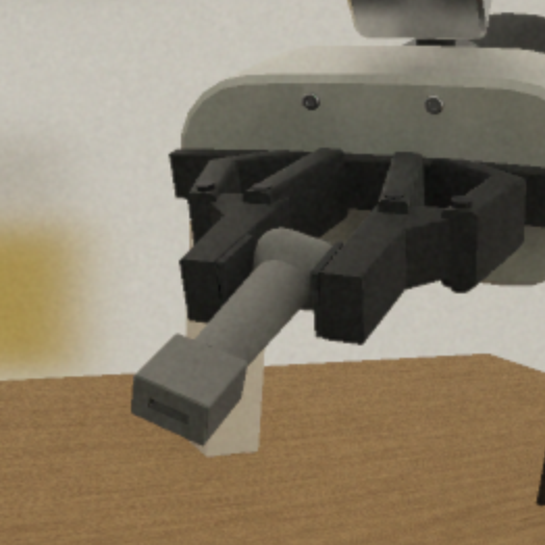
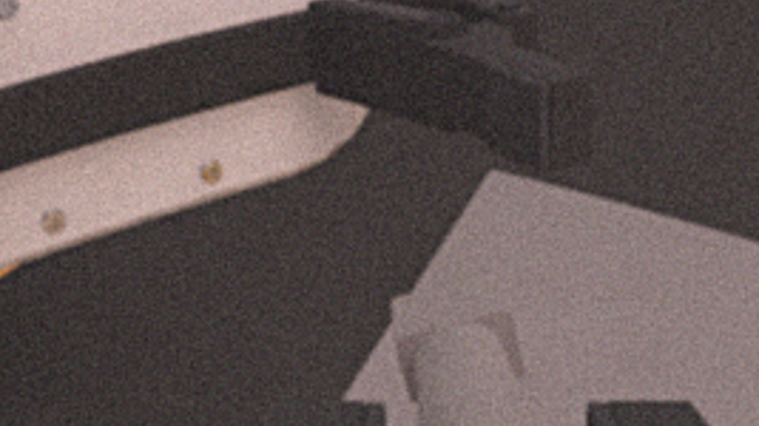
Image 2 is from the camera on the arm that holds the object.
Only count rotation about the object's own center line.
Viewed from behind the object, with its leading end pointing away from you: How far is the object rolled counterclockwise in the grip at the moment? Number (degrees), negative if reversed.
16
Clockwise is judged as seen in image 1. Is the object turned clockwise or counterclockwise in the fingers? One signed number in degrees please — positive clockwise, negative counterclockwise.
16
